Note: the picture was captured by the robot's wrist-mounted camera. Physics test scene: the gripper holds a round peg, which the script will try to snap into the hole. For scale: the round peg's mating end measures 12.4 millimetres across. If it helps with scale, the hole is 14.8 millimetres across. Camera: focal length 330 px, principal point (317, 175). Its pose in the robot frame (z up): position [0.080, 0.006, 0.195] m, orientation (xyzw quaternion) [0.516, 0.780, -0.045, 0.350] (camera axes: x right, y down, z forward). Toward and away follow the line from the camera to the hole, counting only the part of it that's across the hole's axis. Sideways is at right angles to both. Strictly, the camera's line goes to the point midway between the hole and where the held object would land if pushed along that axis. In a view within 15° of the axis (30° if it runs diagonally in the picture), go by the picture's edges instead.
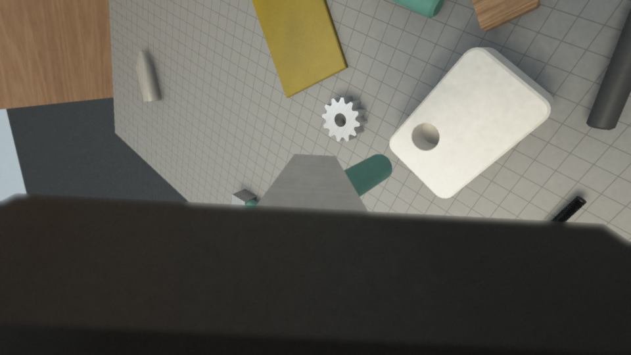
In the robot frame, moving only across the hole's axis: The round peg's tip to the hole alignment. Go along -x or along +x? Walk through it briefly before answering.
Move toward the bottom of the picture ≈ -1.3 mm, along [0.57, 0.82, 0.00]
Move to the far side ≈ -10.3 mm, along [0.82, -0.57, 0.00]
x: -1.3 × 0.57 + -10.3 × 0.82 = -9.2 mm
Answer: -x
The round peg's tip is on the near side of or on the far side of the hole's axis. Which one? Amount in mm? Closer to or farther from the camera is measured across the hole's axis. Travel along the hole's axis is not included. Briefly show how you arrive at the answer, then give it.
Tip at (381, 166), hole at (424, 137)
Gap along the axis ≈ 35.8 mm
Pushed straight in, it lands at (410, 148)
Its miss has a component of 18.3 px to the far side
Scale that way ≈ 1.78 px/mm
Offset = 18.3 / 1.78 = 10.3 mm
Answer: Far side, 10.3 mm
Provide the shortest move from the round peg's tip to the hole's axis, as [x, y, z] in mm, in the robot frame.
[-9.2, 4.8, 0.0]
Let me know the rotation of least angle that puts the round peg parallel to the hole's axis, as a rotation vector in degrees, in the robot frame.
[1, 1, 0]
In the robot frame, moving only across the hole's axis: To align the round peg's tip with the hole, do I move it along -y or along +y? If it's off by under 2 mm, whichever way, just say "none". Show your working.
Move toward the bottom of the picture ≈ -1.3 mm, along [0.57, 0.82, 0.00]
Move to the far side ≈ -10.3 mm, along [0.82, -0.57, 0.00]
y: -1.3 × 0.82 + -10.3 × -0.57 = 4.8 mm
Answer: +y
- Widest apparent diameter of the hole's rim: 28 px
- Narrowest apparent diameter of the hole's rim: 27 px
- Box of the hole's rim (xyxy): [411, 123, 439, 150]
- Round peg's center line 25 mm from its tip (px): (354, 181)
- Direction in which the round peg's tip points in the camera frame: [0.58, -0.28, 0.76]
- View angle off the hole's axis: 22°
